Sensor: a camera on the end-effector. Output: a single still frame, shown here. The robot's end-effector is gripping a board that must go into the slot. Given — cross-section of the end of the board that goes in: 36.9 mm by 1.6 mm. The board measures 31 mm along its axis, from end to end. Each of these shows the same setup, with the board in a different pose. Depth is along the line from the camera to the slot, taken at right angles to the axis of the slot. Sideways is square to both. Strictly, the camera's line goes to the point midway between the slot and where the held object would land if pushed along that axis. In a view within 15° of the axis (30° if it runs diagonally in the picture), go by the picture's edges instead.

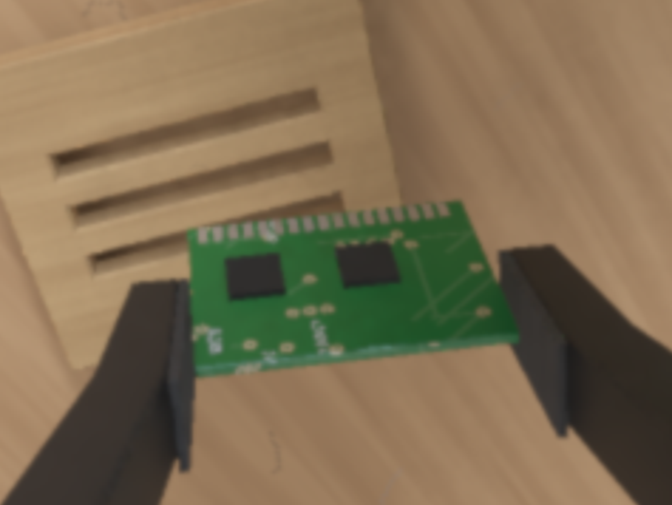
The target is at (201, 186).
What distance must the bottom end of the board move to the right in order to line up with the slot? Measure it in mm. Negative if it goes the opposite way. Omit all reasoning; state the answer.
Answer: -16.3
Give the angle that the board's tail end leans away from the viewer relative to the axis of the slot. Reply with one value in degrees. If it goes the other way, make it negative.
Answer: 0
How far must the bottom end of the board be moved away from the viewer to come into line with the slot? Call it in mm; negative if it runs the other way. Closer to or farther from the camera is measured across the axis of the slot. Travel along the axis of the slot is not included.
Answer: 1.4
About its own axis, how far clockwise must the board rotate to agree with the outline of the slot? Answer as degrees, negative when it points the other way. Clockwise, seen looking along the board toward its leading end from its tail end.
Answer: -9
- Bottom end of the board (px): (325, 218)
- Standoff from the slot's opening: 16.9 mm

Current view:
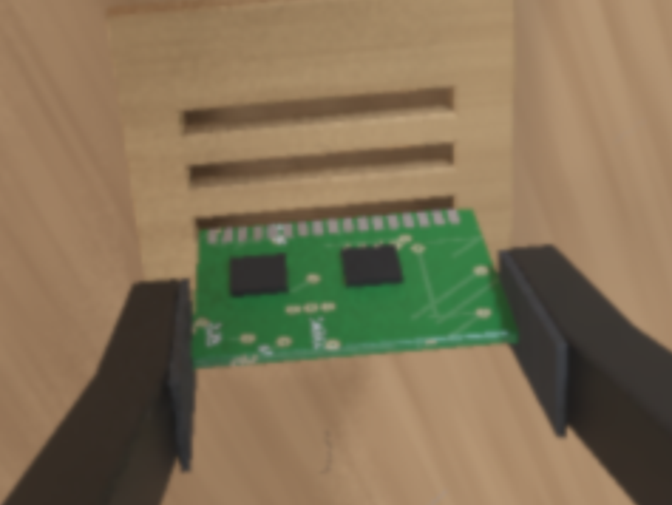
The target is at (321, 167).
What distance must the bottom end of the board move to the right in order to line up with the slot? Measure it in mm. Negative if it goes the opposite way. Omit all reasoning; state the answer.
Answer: -0.7
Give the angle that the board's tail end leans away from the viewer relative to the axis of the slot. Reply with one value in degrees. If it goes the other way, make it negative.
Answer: 0
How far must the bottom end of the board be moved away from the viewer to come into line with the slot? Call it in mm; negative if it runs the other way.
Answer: 0.1
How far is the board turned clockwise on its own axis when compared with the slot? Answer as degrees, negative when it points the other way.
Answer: 0
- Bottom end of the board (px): (335, 224)
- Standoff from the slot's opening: 18.4 mm

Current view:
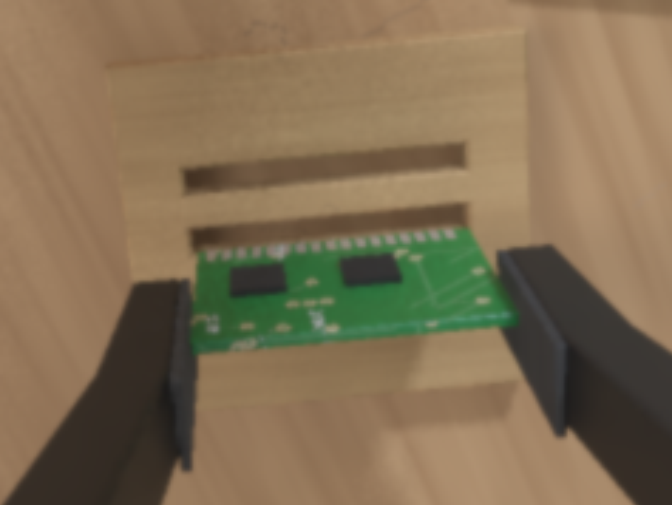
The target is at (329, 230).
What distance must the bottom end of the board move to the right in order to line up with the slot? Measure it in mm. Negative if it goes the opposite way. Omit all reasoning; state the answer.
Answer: 0.0
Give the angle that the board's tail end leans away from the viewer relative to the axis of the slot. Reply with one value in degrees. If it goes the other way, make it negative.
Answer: 0
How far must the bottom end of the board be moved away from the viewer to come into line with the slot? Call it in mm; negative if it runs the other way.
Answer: 0.0
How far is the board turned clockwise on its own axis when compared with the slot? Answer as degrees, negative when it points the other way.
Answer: 0
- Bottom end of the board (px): (333, 245)
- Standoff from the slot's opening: 6.4 mm

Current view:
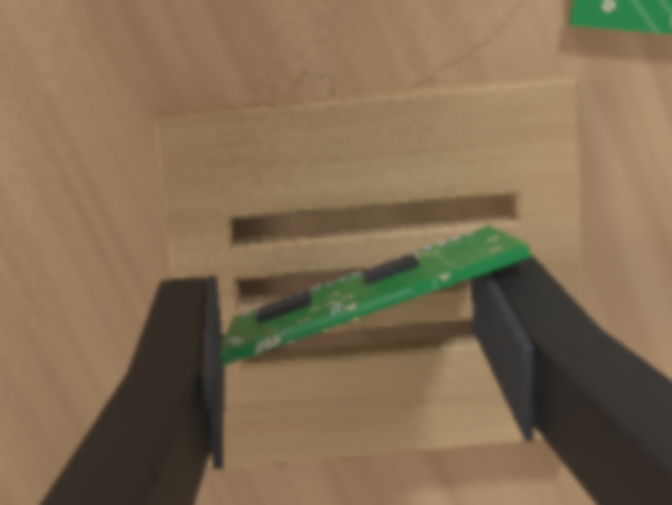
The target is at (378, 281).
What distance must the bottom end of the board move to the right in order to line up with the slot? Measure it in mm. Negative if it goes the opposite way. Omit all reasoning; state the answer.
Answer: 2.0
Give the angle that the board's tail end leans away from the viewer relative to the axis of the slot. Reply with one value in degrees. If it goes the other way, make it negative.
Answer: -11
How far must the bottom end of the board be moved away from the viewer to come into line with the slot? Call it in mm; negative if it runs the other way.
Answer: 2.2
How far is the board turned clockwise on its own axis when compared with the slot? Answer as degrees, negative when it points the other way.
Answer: -15
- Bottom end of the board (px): (362, 275)
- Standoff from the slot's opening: 2.0 mm

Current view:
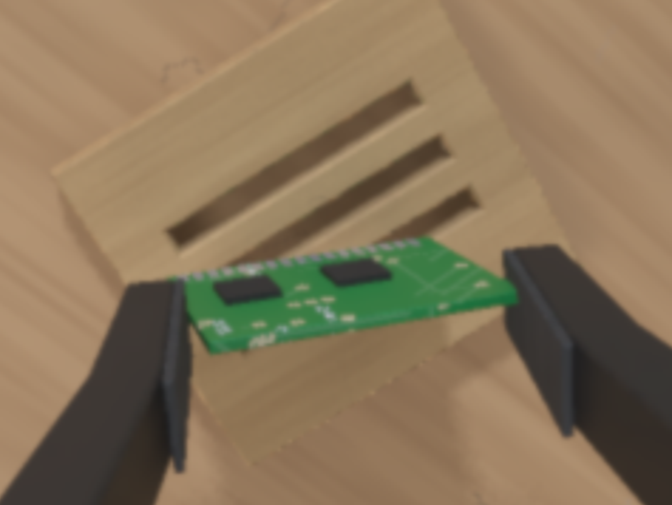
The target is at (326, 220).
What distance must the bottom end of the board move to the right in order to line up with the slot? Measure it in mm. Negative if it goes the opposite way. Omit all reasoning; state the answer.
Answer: 5.9
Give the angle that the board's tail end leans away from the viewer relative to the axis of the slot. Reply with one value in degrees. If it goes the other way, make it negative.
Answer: 0
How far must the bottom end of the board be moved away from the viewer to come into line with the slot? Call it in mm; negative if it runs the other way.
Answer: -1.5
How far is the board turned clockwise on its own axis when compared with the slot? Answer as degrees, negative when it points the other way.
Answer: 26
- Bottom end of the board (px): (300, 261)
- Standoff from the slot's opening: 5.0 mm

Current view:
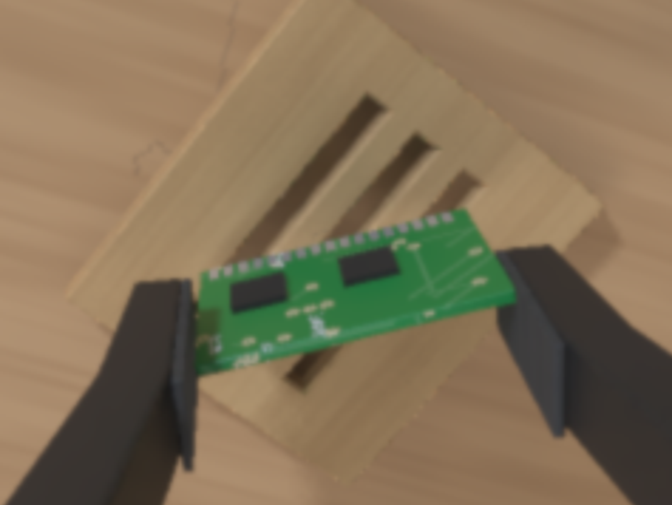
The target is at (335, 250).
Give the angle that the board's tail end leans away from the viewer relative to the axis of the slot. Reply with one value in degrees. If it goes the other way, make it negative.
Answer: -3
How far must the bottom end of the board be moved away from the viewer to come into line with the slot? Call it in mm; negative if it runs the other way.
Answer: 2.3
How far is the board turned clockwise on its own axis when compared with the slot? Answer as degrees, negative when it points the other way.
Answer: 38
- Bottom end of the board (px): (333, 245)
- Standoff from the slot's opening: 3.7 mm

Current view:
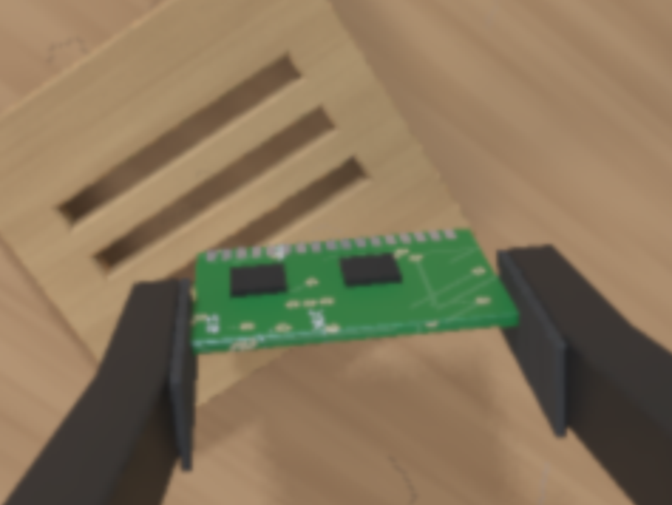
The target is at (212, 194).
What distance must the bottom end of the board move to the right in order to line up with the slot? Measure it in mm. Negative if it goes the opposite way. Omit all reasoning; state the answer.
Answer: -15.5
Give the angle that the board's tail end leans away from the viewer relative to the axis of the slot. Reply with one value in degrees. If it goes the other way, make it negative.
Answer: 1
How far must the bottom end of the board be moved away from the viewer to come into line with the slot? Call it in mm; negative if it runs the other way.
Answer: -6.7
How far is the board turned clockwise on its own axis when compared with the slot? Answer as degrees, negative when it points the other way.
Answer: 28
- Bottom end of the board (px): (333, 245)
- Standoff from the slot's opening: 9.9 mm

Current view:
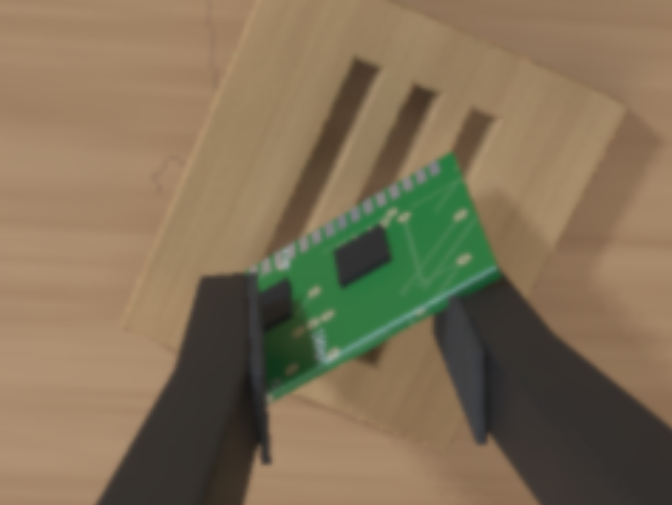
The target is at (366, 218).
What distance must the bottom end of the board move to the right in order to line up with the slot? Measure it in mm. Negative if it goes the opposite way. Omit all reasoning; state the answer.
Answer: 4.5
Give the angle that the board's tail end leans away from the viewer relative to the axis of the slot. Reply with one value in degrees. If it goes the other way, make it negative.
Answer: 9
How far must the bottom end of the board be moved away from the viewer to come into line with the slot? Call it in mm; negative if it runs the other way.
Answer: 2.1
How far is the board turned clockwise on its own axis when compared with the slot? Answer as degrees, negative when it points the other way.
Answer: 33
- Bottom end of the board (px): (334, 224)
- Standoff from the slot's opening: 4.5 mm
